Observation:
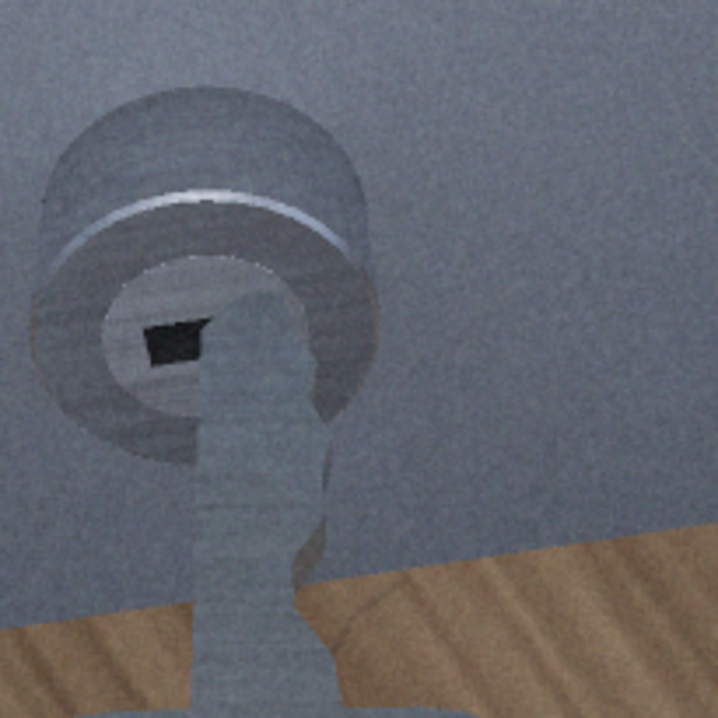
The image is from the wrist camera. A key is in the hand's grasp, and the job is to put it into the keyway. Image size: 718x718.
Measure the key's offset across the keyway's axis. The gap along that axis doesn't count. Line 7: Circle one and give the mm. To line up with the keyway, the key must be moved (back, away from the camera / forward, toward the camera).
Back, away from the camera, 9 mm
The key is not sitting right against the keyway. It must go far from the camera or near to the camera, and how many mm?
Far from the camera, by 9 mm.
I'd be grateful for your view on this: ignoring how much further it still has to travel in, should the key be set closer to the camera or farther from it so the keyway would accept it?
farther
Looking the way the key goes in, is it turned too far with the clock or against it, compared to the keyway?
With it
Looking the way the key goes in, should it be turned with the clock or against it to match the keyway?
Against it
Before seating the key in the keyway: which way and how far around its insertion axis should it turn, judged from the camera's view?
counterclockwise 9°
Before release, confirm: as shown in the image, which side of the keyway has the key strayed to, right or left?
Right
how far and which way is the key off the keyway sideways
3 mm right
